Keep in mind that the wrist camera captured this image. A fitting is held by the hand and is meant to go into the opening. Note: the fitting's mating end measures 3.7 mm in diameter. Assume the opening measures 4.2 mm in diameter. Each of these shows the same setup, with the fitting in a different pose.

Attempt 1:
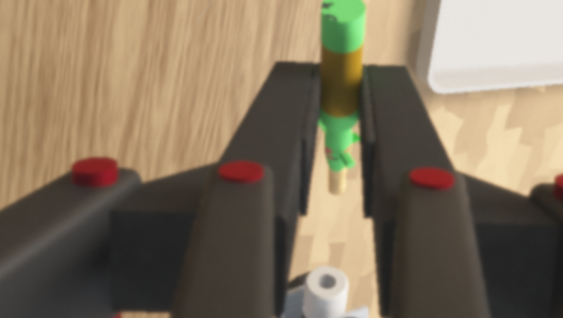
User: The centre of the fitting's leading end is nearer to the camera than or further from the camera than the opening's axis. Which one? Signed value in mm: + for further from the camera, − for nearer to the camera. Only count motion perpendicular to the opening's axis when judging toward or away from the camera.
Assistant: 8.0

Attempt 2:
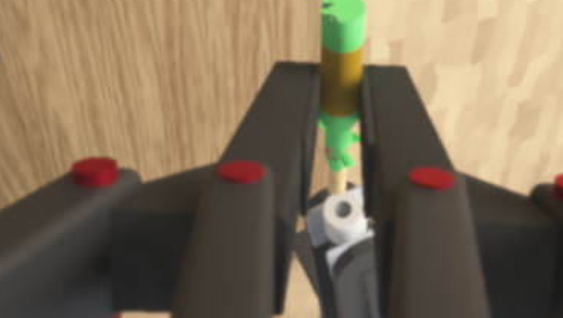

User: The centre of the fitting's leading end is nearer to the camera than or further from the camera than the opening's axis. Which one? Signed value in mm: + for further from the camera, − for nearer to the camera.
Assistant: 1.9

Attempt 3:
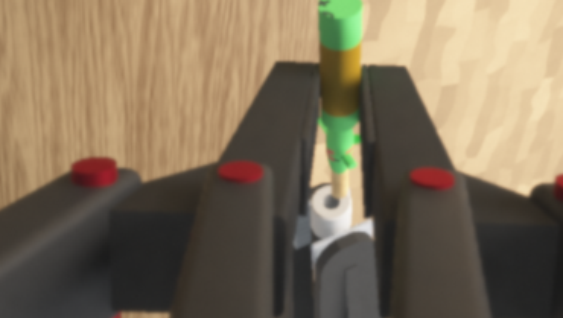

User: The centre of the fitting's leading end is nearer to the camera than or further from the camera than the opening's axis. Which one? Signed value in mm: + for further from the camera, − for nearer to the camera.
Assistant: -4.6

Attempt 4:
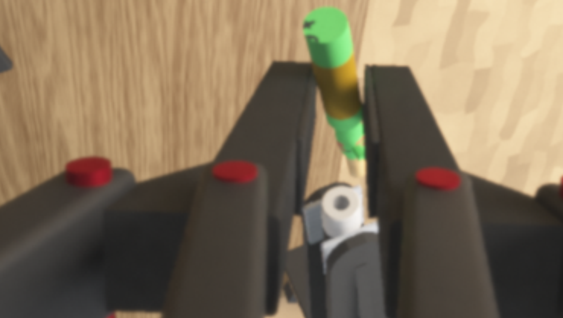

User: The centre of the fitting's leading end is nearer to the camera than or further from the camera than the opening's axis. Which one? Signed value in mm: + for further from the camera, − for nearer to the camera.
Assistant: -1.0

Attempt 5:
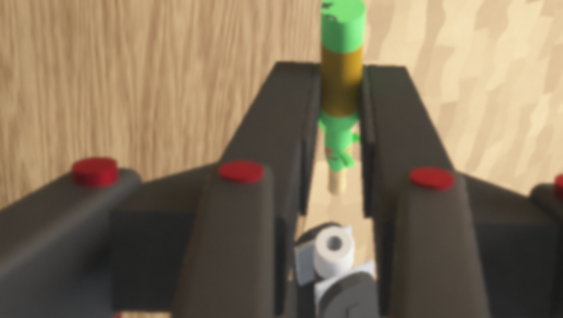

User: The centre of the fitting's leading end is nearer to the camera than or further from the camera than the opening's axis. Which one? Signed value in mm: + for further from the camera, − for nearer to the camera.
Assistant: 0.0

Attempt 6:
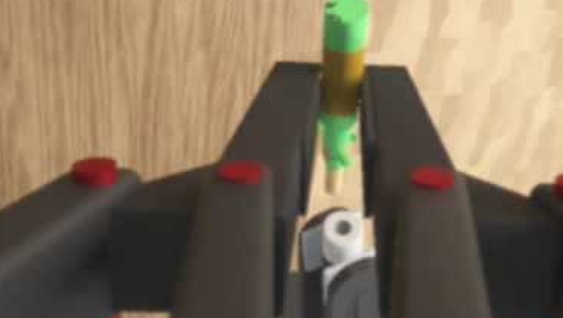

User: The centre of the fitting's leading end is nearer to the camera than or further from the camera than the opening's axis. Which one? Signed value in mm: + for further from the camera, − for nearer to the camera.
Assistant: -0.2

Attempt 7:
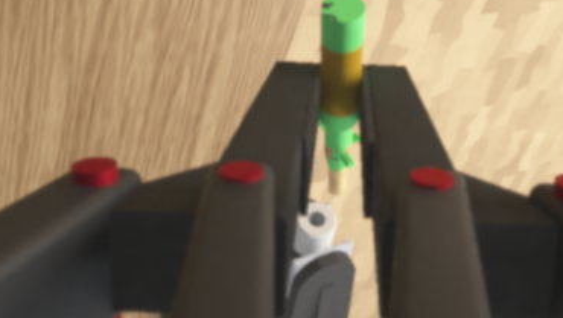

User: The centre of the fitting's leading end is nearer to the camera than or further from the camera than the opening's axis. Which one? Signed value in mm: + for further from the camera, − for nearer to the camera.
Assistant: -0.2

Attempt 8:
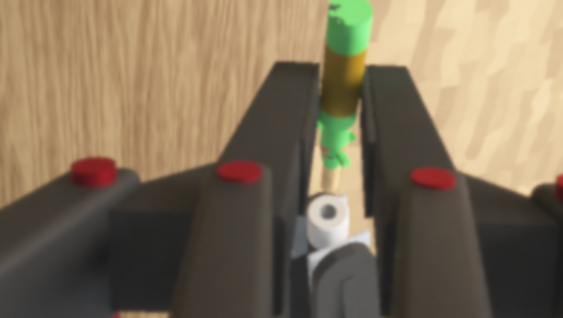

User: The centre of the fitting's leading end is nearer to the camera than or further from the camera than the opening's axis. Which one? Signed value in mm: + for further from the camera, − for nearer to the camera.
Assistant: 0.1
